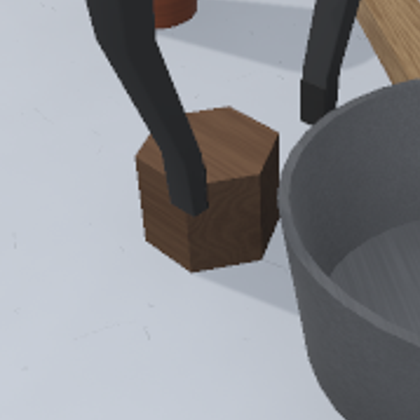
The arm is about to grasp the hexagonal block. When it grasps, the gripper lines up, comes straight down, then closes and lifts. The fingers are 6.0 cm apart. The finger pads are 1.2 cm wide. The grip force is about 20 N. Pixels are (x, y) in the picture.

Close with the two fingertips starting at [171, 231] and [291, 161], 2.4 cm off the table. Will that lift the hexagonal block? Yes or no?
Yes
